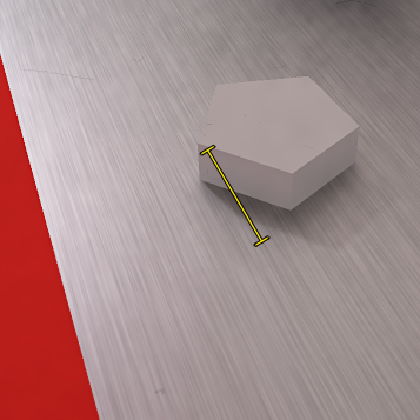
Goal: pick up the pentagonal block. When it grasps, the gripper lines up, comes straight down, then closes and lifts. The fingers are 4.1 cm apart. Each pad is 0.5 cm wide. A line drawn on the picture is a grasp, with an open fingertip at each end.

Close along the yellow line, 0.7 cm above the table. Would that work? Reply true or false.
false
